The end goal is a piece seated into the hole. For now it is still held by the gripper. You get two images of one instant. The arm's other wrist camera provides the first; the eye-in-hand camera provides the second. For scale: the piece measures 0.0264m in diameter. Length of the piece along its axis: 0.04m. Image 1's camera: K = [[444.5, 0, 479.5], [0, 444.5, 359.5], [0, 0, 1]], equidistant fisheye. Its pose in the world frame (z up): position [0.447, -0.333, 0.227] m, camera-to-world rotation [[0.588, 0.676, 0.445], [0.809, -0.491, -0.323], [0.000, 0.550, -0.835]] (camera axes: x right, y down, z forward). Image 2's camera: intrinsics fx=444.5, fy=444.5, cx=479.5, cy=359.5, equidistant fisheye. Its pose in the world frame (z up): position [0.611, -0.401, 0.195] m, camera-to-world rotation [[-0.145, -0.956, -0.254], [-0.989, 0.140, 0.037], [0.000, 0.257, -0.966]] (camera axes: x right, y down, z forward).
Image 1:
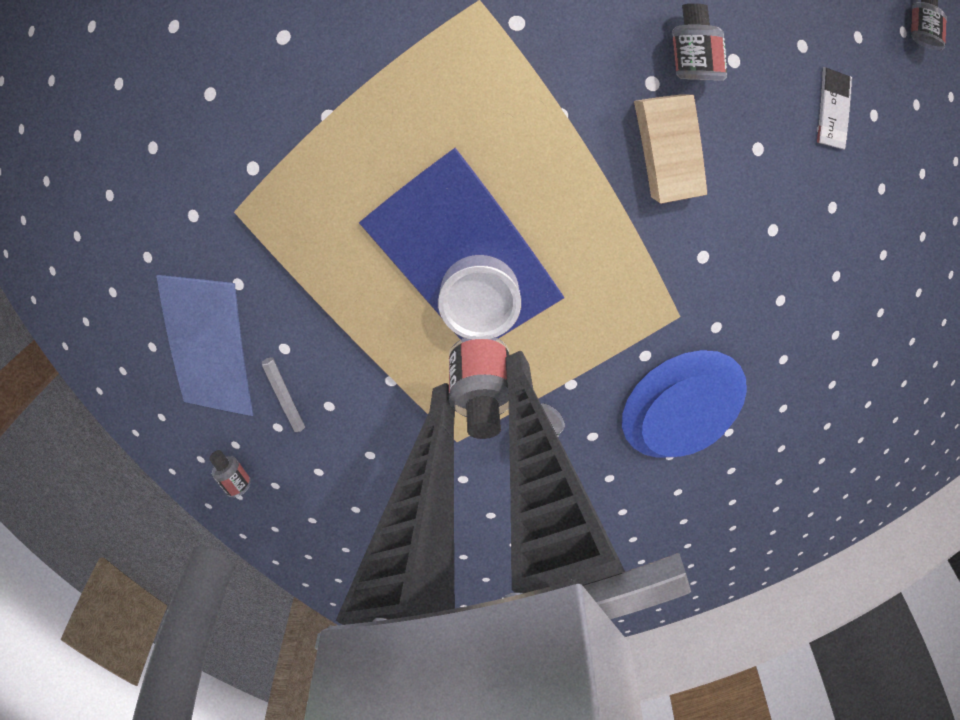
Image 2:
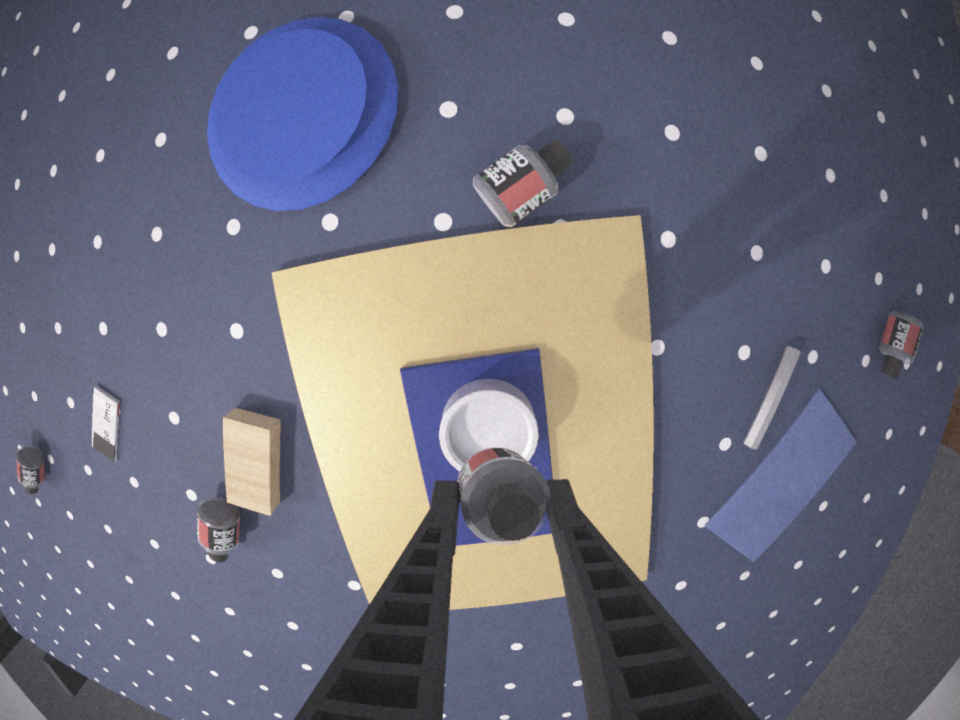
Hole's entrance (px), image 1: [479, 304]
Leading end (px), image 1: [478, 351]
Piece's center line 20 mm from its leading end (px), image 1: [481, 388]
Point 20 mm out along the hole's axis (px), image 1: [479, 323]
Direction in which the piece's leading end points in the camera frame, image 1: [-0.05, -0.78, 0.62]
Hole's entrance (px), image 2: [488, 437]
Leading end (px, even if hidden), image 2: [495, 483]
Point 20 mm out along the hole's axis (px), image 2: [489, 458]
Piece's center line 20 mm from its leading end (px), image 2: [503, 498]
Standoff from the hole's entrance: 41.8 mm
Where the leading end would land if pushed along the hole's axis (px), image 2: [492, 433]
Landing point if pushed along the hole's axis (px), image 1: [478, 308]
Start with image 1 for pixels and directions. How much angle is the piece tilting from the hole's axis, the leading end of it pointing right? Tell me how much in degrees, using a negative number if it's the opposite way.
-3
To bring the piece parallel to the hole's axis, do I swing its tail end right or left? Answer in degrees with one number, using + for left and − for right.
+3
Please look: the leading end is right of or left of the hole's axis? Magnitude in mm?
0.4 mm left
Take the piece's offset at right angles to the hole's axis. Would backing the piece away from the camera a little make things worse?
Yes
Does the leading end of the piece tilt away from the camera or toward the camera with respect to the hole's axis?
Toward
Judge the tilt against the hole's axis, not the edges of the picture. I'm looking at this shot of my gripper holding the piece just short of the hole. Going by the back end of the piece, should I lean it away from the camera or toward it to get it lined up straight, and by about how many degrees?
Toward the camera, 18°
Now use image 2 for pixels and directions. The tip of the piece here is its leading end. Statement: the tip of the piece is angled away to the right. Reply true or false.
false
